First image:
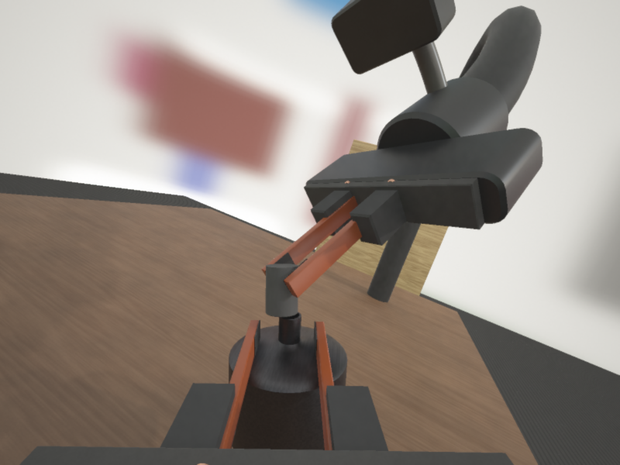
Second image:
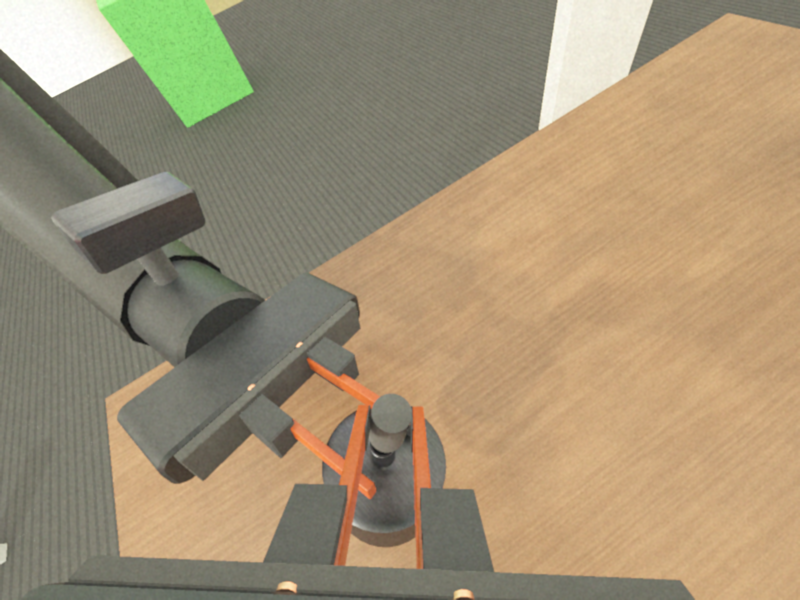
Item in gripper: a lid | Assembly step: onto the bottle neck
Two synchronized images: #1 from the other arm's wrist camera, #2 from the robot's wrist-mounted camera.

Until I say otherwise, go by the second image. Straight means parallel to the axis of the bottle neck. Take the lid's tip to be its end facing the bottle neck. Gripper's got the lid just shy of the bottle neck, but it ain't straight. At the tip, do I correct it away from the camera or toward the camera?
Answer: Toward
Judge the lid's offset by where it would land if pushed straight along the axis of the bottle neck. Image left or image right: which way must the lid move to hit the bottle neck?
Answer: Image left
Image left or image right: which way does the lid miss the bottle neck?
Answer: Image right
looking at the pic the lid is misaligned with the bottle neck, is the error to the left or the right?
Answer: to the right
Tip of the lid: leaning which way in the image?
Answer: Left
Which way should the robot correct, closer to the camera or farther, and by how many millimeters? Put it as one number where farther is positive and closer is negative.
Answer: -3.9 mm
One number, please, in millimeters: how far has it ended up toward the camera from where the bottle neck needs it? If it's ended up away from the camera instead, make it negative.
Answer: -3.9 mm
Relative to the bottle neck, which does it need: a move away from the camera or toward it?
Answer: toward
